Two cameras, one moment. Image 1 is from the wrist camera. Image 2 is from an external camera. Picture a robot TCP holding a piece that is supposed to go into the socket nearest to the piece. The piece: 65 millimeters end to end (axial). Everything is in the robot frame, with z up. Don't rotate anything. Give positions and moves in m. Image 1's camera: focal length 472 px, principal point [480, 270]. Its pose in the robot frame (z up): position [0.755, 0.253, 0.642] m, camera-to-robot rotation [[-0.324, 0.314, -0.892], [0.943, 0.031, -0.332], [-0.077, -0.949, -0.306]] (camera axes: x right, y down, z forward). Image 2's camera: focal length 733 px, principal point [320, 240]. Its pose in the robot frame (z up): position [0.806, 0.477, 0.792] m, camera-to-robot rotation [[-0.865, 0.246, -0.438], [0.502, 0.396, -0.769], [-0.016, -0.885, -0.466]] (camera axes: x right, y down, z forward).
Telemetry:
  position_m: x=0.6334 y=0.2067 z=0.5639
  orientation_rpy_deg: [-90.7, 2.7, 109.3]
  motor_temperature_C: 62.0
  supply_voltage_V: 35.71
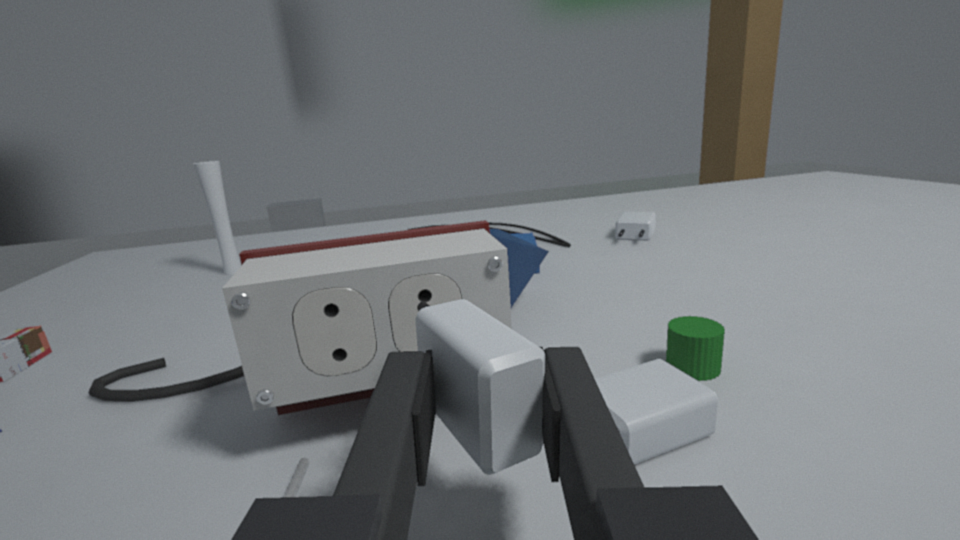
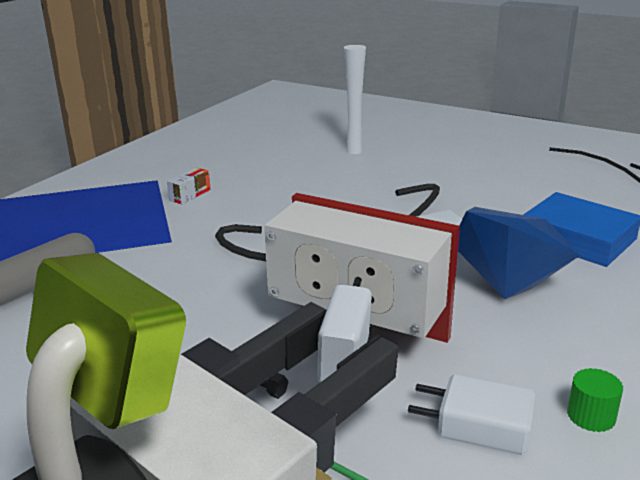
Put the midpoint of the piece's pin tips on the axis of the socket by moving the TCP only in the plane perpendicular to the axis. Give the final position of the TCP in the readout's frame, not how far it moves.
x=0.6318 y=0.2092 z=0.5636
